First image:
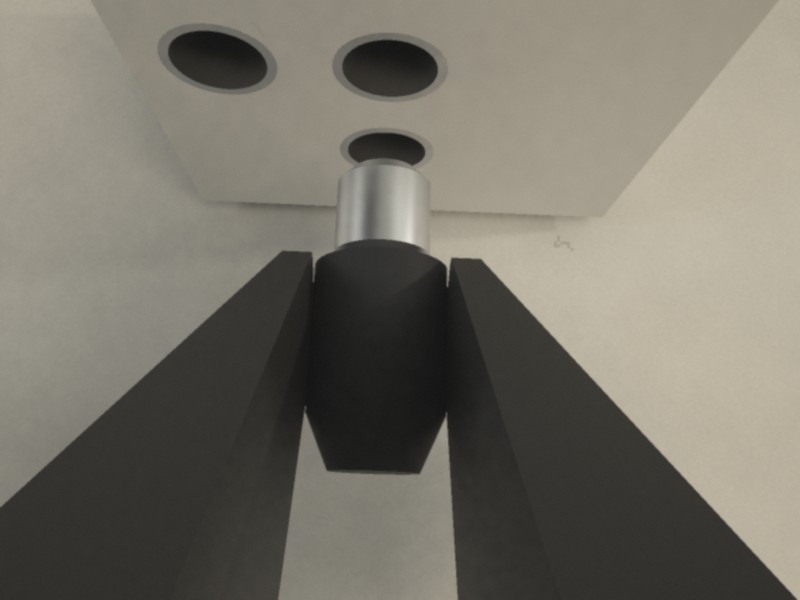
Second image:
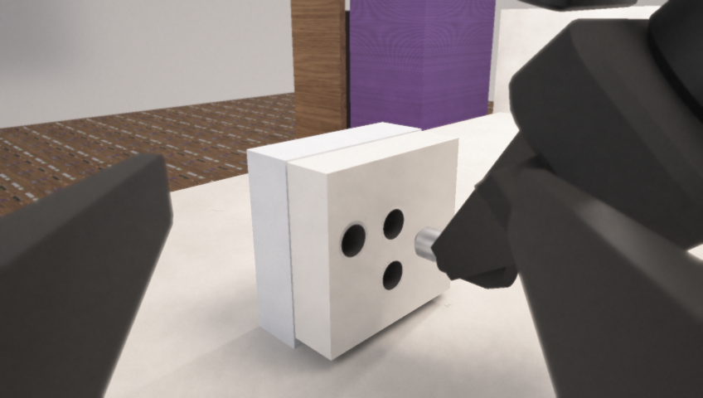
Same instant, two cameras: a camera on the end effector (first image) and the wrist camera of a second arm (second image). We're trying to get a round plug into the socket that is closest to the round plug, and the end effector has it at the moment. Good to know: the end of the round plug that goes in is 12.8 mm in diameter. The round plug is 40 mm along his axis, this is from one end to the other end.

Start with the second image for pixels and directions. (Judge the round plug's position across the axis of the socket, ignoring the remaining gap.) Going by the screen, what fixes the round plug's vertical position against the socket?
Bring it higher
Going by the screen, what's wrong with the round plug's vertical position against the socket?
It's low
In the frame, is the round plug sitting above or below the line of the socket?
Below
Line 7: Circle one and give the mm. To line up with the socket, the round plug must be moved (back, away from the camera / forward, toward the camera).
Forward, toward the camera, 1.2 mm
